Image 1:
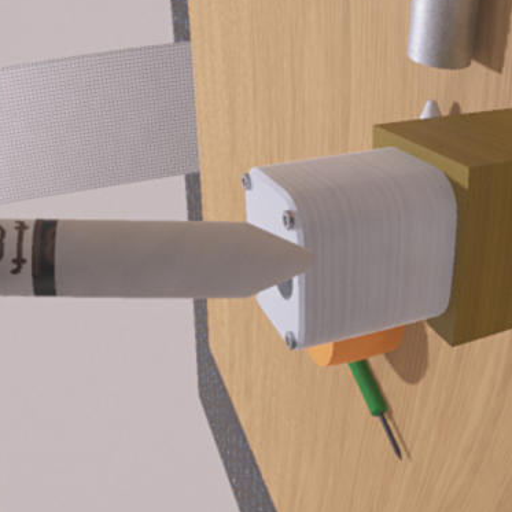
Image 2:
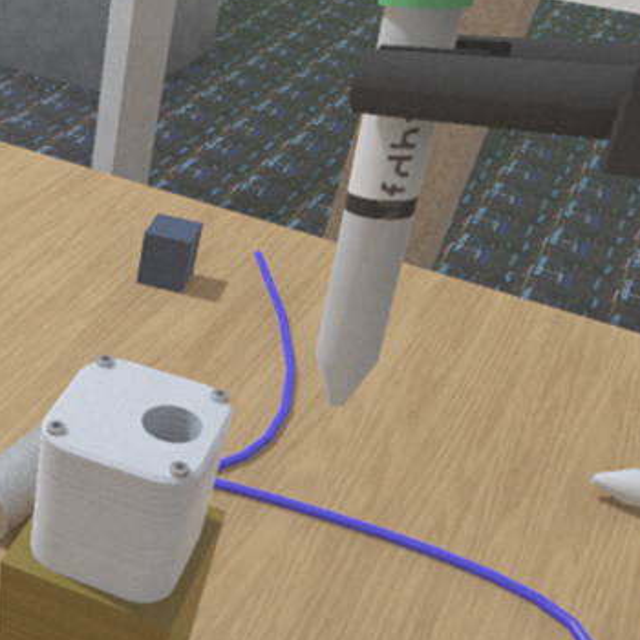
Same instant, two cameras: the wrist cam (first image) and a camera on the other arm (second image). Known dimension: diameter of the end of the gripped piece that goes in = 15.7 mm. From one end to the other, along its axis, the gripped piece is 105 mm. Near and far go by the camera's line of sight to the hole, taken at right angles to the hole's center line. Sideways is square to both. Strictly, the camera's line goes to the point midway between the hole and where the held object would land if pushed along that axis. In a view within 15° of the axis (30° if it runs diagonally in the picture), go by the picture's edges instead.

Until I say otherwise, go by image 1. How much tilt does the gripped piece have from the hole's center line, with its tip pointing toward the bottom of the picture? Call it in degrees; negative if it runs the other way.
10
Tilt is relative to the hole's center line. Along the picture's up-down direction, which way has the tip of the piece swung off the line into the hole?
Downward
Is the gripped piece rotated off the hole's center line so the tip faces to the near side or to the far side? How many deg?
2° to the near side
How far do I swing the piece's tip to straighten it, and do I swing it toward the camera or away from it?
2°, away from the camera
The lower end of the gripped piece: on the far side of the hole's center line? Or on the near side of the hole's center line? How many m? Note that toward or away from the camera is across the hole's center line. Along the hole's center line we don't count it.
0.0437 m to the near side
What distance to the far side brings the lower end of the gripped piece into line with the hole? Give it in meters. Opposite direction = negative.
0.0437
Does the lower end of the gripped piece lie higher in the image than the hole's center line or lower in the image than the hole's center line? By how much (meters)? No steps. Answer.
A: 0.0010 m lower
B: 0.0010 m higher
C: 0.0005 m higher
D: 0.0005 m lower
B
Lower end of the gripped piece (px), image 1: [311, 260]
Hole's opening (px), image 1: [281, 270]
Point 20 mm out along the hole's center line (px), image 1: [212, 283]
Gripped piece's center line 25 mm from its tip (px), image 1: [193, 259]
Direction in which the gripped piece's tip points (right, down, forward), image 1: [1.00, 0.01, 0.03]
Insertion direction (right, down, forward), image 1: [0.98, -0.16, 0.09]
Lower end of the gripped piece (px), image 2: [336, 403]
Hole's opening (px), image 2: [172, 423]
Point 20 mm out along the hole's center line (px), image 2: [185, 363]
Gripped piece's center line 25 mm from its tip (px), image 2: [355, 316]
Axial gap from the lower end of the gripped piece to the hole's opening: 0.0072 m
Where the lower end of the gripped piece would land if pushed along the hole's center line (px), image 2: [328, 424]
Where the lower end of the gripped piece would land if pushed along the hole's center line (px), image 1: [342, 254]
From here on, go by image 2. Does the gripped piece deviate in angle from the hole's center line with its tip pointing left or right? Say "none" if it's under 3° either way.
Right
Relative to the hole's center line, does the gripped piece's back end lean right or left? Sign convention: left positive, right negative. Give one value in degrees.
6
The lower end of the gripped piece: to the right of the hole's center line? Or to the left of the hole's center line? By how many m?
0.0402 m right
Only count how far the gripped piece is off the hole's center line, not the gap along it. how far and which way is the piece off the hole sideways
40.2 mm right
